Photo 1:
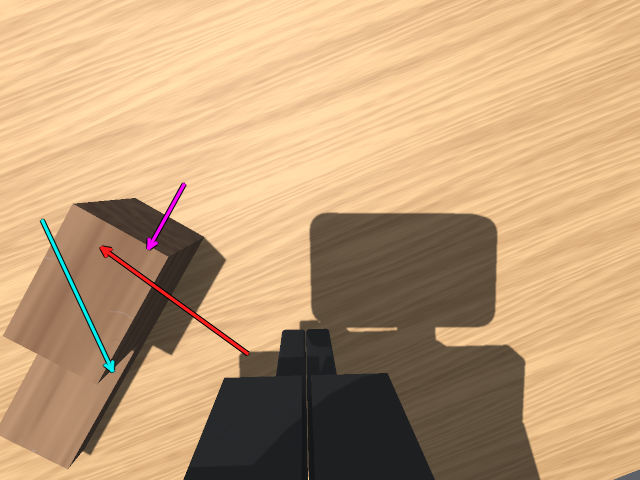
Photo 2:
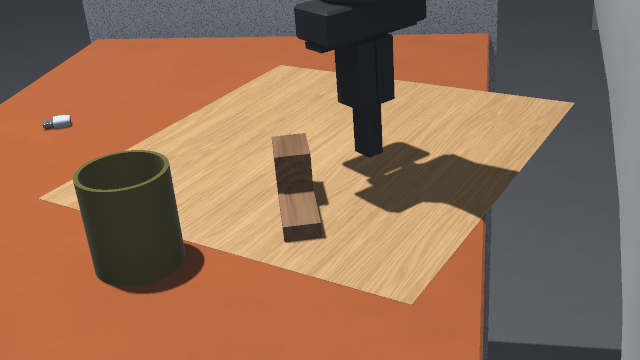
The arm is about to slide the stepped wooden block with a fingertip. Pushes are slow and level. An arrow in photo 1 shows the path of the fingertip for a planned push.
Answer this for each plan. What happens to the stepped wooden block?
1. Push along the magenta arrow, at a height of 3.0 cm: It slides along with almost no turn.
